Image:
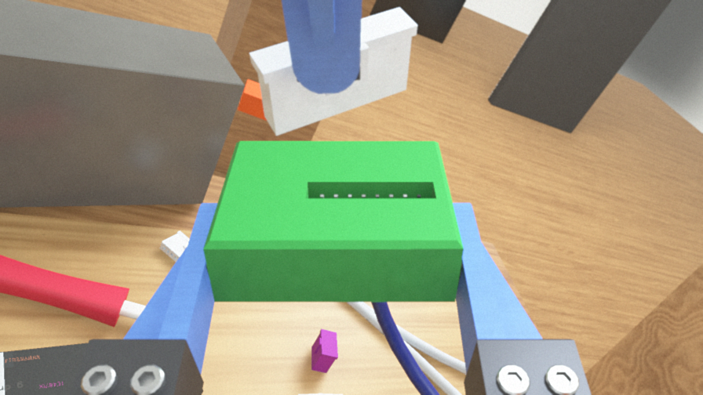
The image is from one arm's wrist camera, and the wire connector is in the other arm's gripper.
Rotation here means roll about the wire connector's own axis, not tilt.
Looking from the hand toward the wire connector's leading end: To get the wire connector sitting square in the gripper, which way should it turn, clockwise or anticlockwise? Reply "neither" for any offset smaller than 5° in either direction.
Clockwise

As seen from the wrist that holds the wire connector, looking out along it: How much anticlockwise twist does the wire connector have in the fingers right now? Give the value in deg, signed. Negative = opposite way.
27

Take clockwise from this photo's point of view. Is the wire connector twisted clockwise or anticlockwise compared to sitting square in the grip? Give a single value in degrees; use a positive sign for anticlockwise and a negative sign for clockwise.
27
